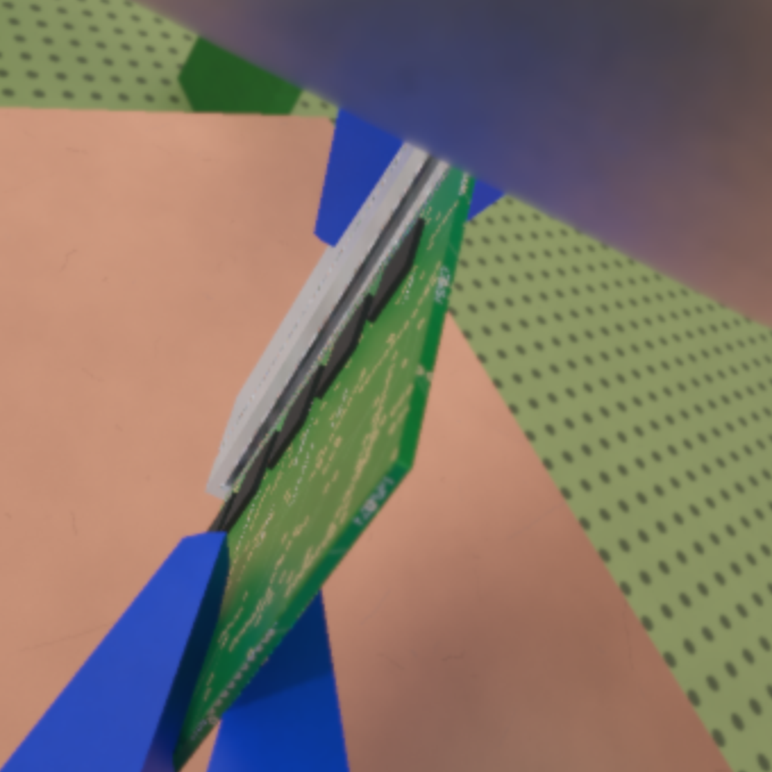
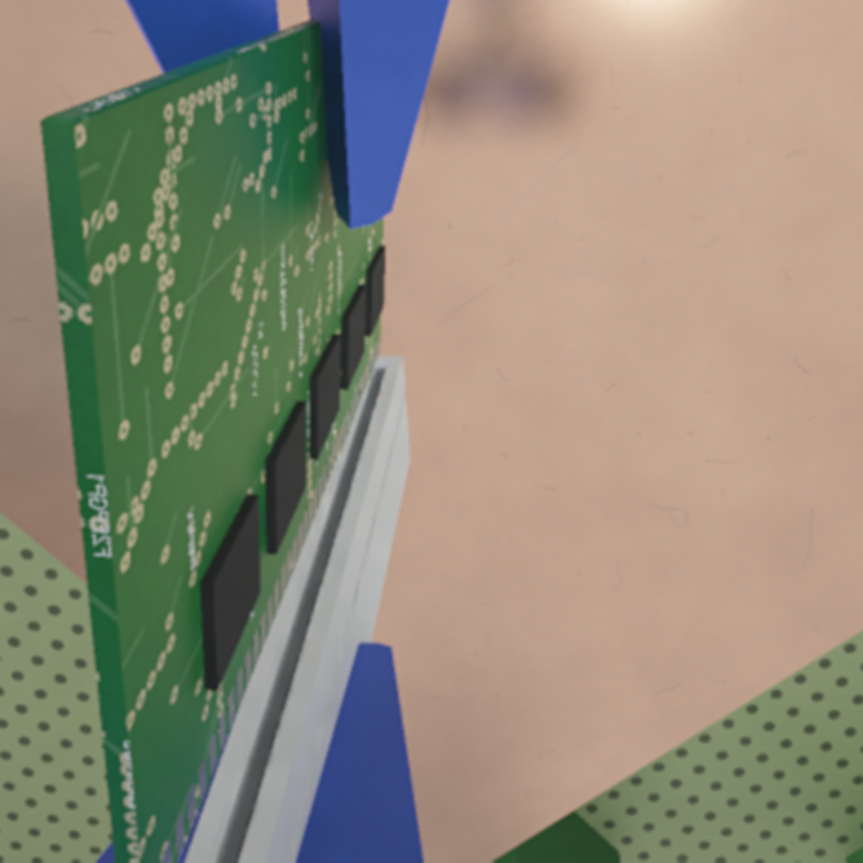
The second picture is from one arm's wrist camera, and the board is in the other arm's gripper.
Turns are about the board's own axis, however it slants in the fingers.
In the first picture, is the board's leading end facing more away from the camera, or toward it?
Away
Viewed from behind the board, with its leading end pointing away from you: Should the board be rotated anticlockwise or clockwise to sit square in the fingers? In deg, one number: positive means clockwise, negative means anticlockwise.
-31
